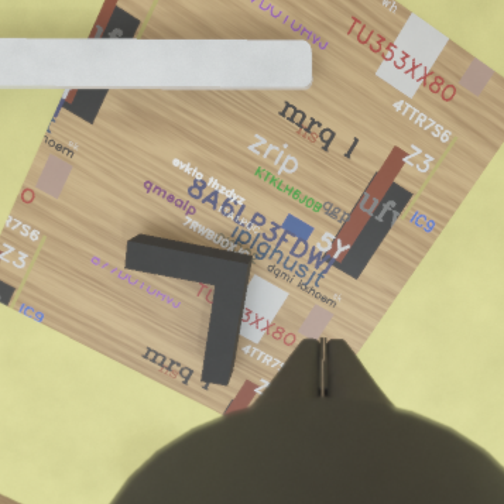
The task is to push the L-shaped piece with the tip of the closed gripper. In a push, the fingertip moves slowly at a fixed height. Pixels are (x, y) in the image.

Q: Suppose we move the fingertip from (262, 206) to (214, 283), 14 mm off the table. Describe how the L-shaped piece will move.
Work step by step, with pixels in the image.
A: In the image, it goes mostly down.
The center of mass is at (207, 295).
The push's line passes through the center of mass.
Pushing down, through the center of mass, slides it with almost no turn.
Answer: It slides along with almost no turn.
